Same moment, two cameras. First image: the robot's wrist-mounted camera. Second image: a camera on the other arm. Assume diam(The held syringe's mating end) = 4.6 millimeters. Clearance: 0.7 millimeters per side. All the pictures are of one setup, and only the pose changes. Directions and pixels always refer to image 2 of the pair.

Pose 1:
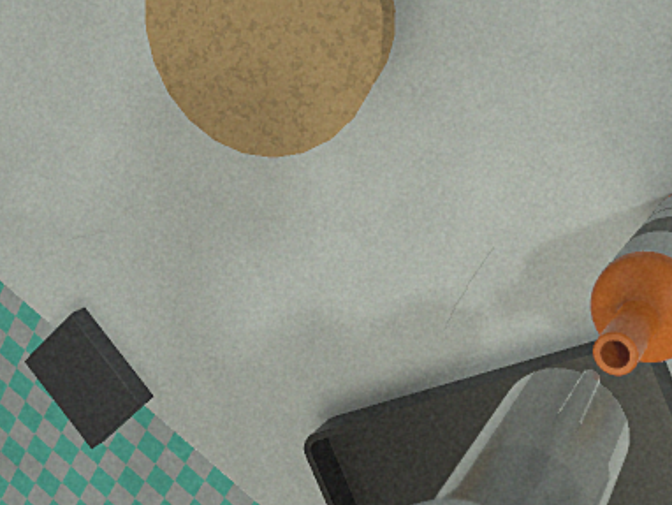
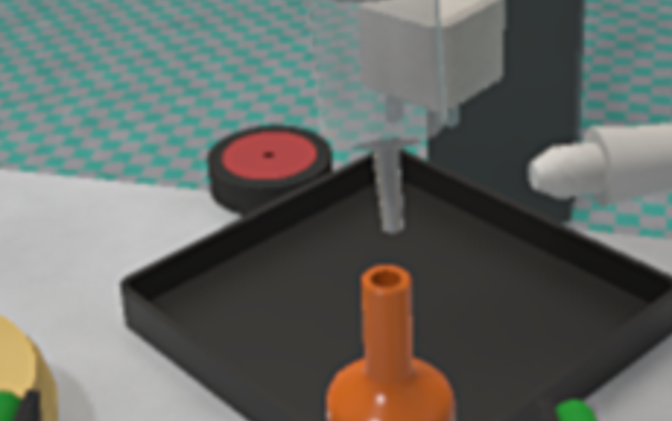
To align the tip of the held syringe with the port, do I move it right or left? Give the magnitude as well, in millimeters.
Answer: Left, 1.6 mm
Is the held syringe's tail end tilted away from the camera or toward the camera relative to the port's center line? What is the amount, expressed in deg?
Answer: Toward, 0.8 degrees
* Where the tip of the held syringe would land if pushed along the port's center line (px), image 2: [394, 271]

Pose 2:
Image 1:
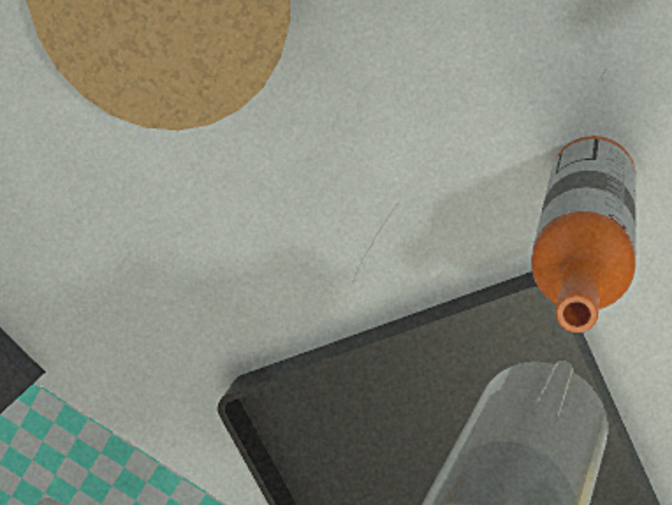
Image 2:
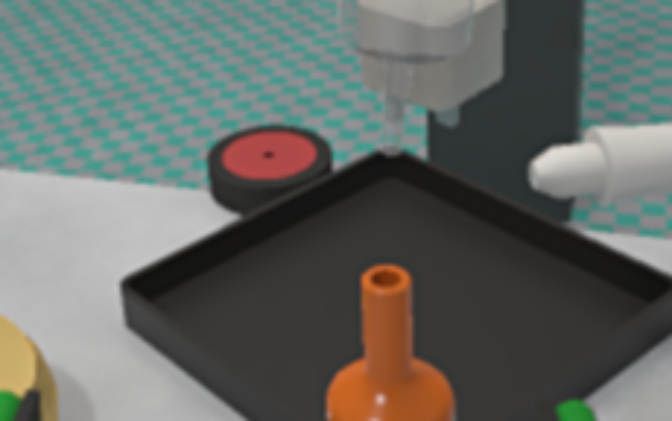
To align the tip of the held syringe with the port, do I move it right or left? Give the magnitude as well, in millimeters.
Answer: Left, 1.6 mm
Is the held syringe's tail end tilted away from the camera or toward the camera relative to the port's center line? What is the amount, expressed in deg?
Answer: Toward, 1.9 degrees
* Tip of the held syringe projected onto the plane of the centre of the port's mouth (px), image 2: [394, 281]
